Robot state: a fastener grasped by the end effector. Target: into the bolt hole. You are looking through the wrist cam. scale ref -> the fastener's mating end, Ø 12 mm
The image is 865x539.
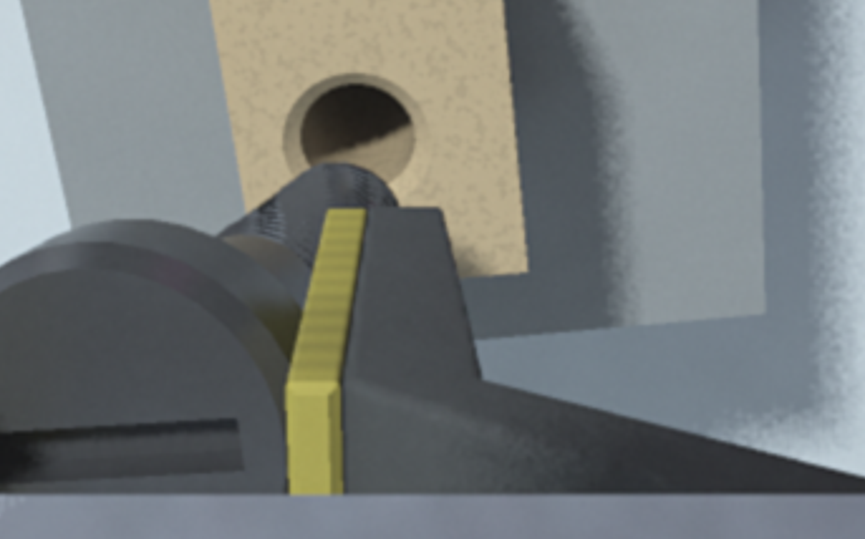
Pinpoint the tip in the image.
(342, 224)

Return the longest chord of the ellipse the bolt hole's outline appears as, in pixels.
117 px

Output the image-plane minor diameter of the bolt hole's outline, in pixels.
108 px

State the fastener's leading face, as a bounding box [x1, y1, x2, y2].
[280, 161, 404, 285]

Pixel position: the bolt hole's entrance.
(356, 143)

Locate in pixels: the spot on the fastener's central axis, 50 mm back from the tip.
(186, 372)

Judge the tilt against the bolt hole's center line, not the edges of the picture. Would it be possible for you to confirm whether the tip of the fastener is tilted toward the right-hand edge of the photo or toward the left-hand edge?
It is tilted toward the right-hand edge.

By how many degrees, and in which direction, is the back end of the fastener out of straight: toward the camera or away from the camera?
12°, toward the camera

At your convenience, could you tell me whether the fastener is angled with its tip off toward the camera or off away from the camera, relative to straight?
Away

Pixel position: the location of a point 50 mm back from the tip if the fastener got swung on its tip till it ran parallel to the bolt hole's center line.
(297, 536)

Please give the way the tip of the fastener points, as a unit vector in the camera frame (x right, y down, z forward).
[0.13, -0.24, 0.96]

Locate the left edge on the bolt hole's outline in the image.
(299, 135)

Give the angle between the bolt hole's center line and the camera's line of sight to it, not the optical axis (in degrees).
22 degrees

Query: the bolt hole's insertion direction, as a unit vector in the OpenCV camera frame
[0.00, -0.45, 0.89]

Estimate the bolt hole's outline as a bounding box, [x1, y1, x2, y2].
[298, 88, 415, 197]

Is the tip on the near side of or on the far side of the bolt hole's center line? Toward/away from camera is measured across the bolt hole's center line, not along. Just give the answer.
Near side

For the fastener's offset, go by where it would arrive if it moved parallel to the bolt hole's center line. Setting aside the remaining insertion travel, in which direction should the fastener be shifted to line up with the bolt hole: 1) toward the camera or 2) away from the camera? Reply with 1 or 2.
2

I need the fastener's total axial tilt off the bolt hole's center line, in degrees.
15 degrees
